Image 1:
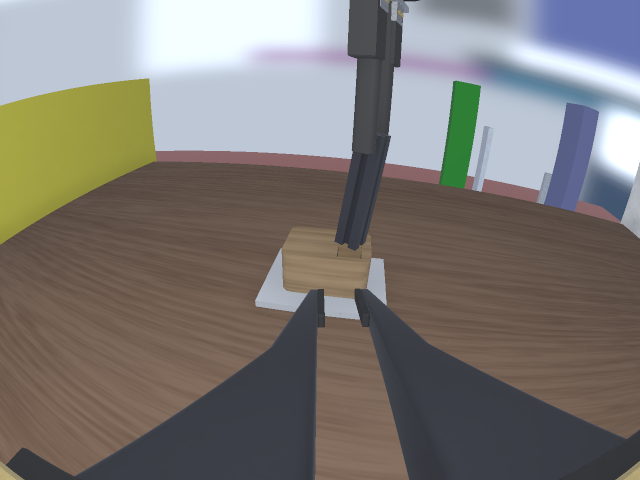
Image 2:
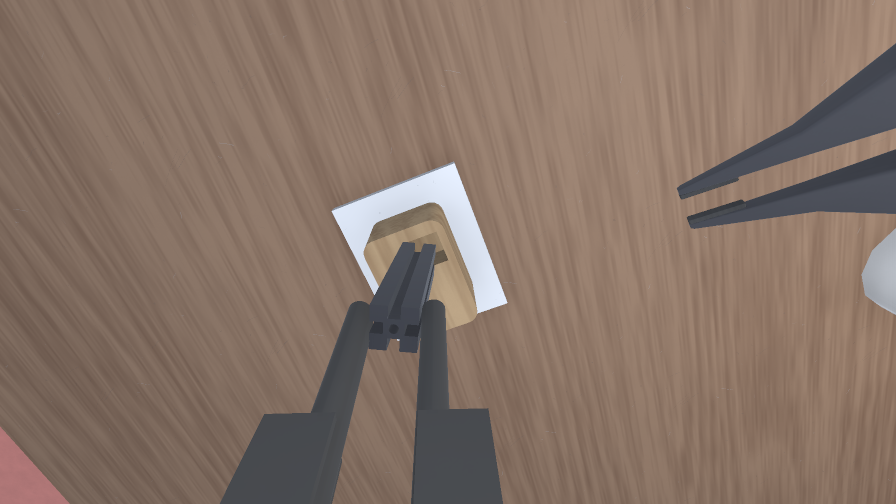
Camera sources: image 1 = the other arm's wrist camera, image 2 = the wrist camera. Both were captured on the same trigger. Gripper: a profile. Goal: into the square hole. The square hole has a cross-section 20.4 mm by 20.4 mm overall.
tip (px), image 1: (350, 242)
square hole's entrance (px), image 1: (349, 251)
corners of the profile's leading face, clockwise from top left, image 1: (334, 241), (345, 234), (365, 242), (355, 250)
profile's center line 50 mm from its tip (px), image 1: (362, 187)
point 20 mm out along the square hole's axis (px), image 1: (351, 230)
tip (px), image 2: (418, 258)
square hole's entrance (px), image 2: (427, 251)
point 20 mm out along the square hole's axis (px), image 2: (426, 264)
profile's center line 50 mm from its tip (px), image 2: (407, 289)
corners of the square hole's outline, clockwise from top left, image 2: (405, 243), (436, 231), (448, 260), (418, 271)
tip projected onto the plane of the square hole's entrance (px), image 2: (418, 255)
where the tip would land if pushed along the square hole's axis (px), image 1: (349, 247)
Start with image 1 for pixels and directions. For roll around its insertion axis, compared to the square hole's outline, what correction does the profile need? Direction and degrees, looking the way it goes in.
Counterclockwise 25°
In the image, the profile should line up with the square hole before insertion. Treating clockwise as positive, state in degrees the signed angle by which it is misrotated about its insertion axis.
+25°
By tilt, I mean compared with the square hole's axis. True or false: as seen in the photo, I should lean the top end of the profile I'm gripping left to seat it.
True
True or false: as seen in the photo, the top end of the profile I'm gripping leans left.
False
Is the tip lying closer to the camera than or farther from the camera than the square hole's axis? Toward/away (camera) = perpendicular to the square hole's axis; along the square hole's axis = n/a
farther
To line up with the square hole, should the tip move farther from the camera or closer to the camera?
closer
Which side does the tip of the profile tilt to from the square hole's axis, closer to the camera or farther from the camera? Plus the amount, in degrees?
closer, 2 degrees
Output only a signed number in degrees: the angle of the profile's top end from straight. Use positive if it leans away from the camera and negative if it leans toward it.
2
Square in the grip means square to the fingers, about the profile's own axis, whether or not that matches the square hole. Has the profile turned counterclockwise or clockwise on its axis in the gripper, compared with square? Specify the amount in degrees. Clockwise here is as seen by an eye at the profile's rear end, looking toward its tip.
clockwise, 5 degrees
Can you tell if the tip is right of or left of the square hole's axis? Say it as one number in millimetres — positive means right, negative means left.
-0.4
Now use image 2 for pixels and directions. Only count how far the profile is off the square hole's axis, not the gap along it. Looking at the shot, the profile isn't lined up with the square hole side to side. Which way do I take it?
Right
